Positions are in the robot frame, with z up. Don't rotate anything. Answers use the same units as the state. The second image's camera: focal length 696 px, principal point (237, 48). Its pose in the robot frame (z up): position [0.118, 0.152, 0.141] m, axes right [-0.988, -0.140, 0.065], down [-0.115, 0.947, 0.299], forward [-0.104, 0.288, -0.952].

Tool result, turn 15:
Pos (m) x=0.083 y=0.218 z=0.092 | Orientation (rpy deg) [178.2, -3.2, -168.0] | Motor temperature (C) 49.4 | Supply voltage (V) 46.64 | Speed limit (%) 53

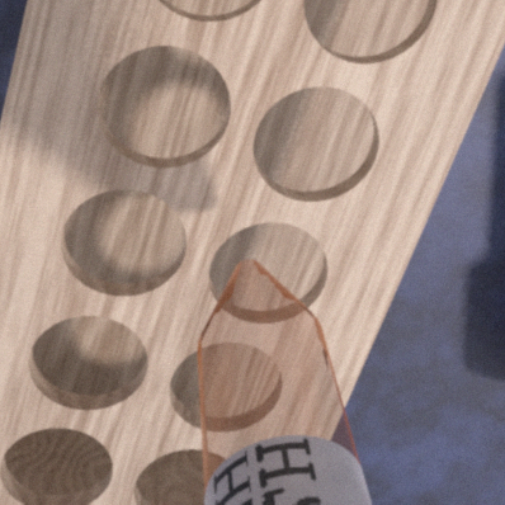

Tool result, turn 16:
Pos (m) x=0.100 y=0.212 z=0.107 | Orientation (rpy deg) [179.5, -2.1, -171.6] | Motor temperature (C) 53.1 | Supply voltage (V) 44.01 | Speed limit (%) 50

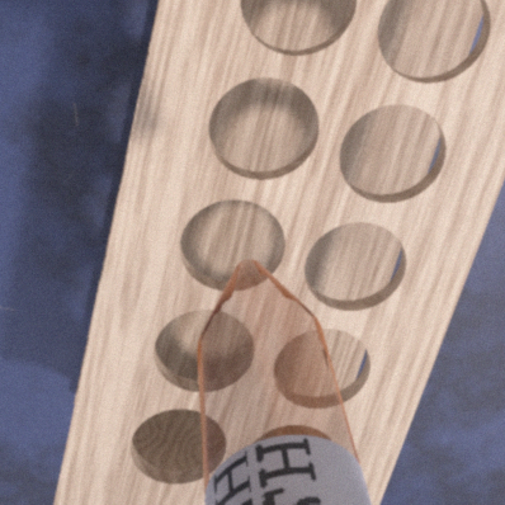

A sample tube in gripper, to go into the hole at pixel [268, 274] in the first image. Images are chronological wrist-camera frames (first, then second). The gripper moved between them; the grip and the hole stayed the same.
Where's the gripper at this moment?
x=0.100 y=0.212 z=0.107
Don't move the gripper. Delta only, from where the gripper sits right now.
x=0.000 y=0.000 z=0.000
